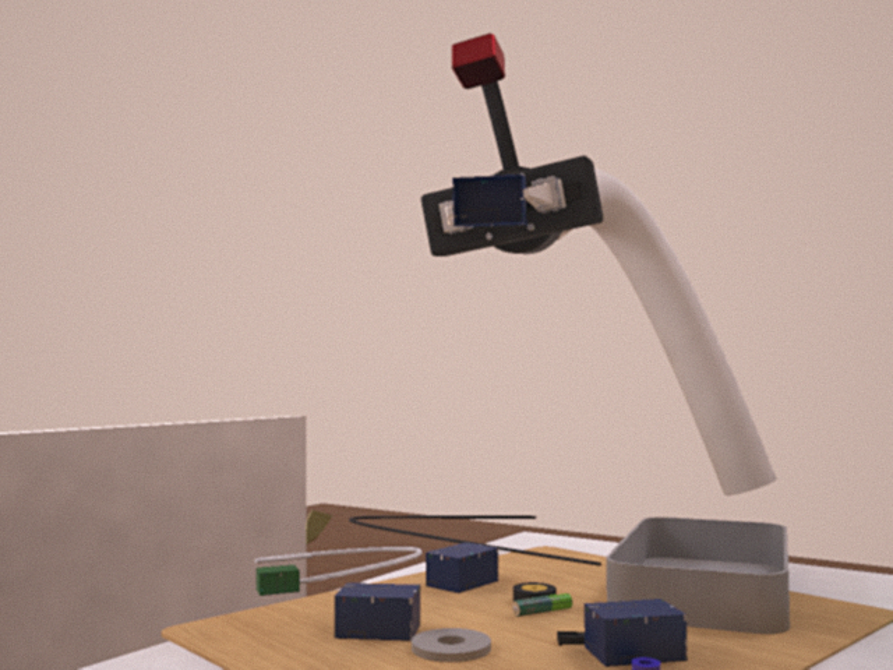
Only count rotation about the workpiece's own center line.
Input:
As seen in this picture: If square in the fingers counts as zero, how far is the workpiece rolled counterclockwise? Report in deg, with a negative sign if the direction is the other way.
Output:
-10.0
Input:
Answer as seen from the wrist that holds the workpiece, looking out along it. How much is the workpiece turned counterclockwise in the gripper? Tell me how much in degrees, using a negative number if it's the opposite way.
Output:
10.0
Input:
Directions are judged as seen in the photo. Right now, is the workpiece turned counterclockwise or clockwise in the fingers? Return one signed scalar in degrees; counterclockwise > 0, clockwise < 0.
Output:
-10.0
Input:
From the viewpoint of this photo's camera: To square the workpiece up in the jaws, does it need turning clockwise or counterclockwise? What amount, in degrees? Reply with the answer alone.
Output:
Counterclockwise, 10.0°
